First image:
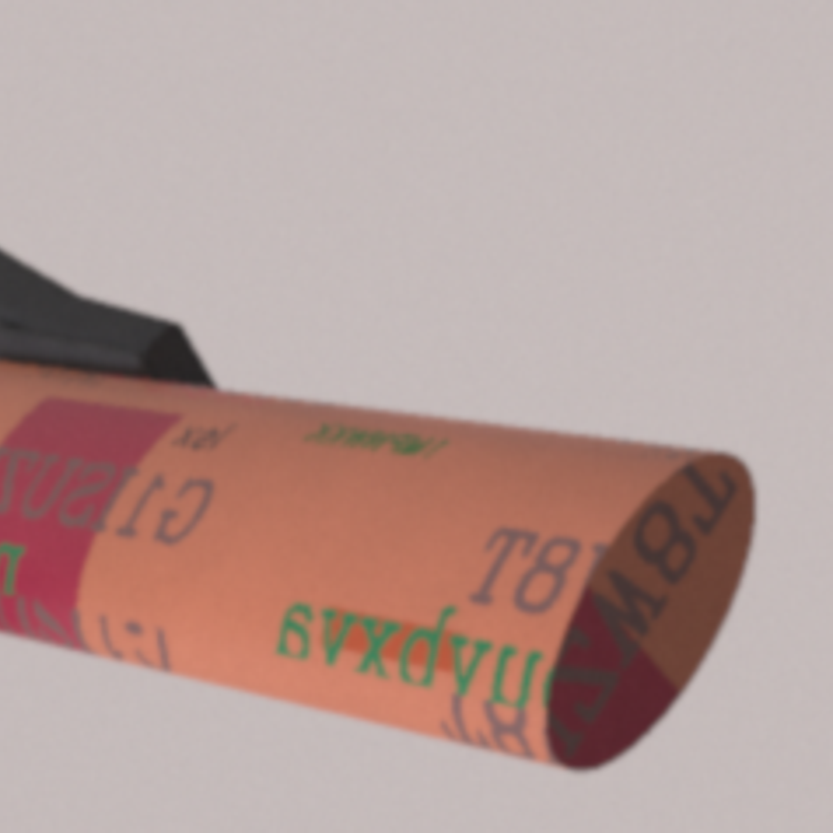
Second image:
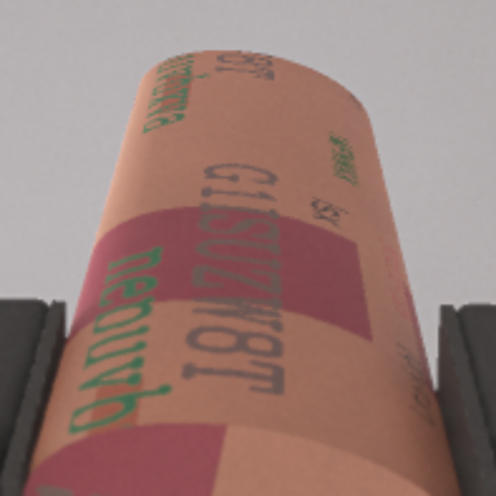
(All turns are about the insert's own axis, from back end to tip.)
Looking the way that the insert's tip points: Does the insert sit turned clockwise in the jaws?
Yes
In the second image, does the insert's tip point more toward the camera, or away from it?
Away
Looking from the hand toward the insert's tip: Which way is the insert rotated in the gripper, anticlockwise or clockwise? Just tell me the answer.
Clockwise
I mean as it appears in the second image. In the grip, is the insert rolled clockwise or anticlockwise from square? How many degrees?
Clockwise, 11°
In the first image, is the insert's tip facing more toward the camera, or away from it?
Toward
